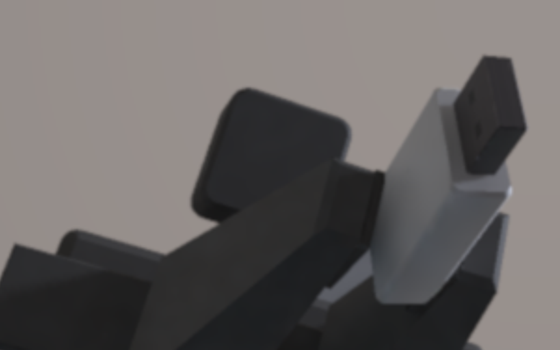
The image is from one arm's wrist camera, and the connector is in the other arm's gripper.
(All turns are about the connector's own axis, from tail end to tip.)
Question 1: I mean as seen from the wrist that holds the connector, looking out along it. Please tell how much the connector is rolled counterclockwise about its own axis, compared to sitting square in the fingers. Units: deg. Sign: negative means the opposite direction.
-16

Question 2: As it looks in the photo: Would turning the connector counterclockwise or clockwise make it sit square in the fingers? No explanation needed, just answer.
Clockwise
